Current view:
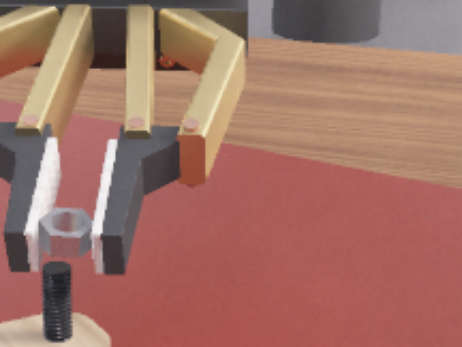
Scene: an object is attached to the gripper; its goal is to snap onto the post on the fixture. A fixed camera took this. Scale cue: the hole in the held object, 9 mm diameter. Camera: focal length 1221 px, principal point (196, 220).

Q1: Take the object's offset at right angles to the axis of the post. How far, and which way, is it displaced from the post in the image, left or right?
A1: 2.7 mm right

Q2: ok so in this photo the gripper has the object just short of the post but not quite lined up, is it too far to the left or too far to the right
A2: too far to the right

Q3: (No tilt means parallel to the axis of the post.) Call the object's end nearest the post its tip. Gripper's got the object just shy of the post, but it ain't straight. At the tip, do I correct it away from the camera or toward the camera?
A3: Toward

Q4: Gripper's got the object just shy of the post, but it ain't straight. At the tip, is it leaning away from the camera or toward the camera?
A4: Away
